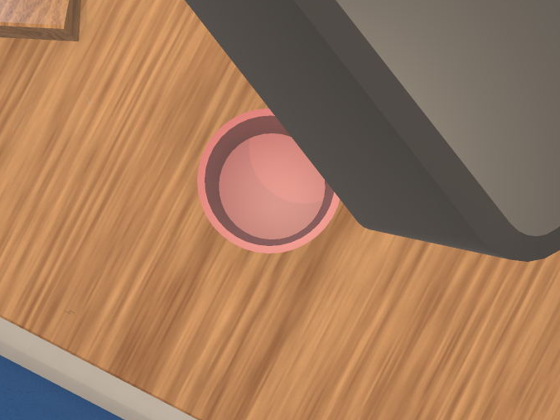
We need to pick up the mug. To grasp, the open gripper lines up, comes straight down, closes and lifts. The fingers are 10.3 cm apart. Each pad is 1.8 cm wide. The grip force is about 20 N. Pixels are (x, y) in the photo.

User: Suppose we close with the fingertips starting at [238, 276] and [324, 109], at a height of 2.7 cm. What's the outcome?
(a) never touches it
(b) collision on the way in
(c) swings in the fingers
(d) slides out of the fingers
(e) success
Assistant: e
